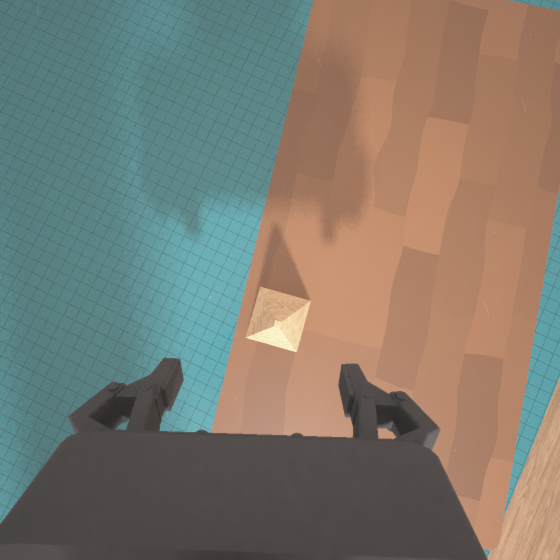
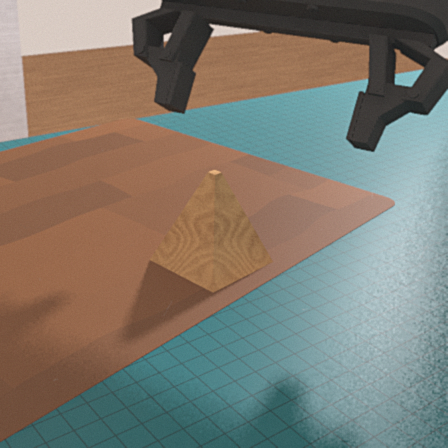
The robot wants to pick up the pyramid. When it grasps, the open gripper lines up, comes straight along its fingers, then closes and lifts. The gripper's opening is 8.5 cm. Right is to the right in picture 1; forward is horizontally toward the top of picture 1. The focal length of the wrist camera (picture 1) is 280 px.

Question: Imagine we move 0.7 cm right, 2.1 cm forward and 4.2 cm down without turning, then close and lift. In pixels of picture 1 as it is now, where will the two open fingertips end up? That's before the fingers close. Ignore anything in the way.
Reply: [213, 322] and [336, 326]

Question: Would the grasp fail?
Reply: No

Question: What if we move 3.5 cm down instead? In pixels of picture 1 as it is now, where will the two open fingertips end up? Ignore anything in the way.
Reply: [200, 356] and [328, 360]
